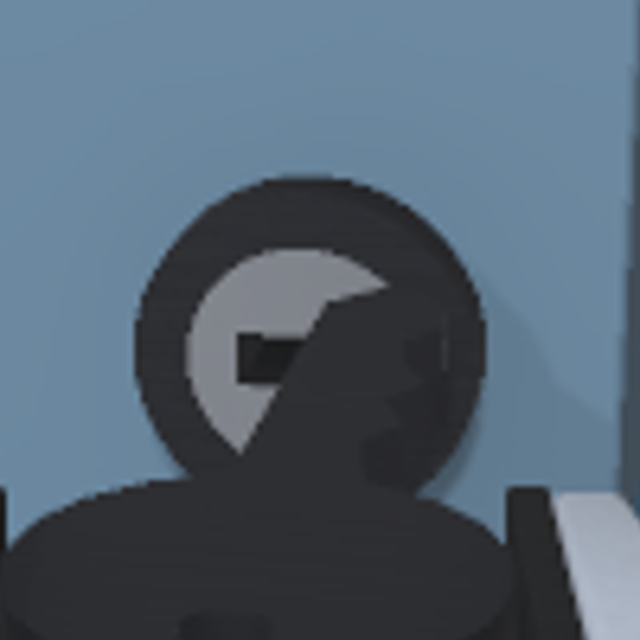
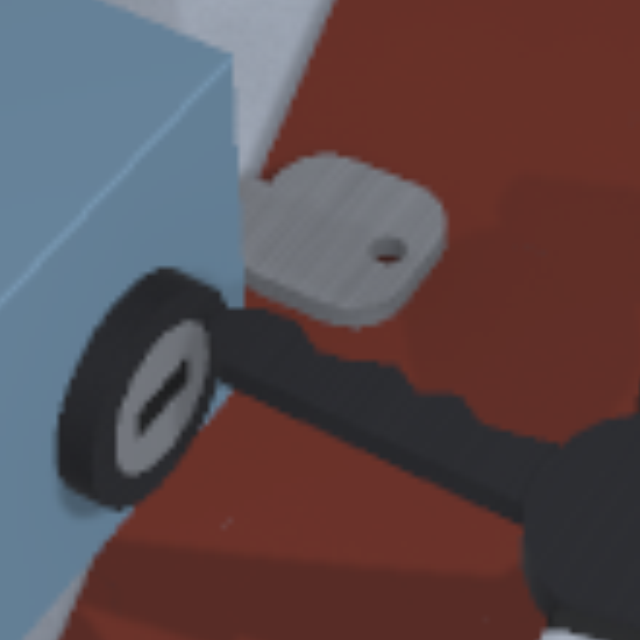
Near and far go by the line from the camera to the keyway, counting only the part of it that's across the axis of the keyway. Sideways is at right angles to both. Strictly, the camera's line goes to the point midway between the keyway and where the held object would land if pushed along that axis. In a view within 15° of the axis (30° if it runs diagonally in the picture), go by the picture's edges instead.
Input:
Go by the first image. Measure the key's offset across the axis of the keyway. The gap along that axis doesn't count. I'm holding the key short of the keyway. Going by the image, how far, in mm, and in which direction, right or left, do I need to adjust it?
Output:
3.3 mm, left

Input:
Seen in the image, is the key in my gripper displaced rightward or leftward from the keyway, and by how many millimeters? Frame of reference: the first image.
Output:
Rightward, 3.3 mm

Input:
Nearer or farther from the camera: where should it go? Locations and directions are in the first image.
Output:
farther

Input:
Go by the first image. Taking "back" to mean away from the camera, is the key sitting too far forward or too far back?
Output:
too far forward
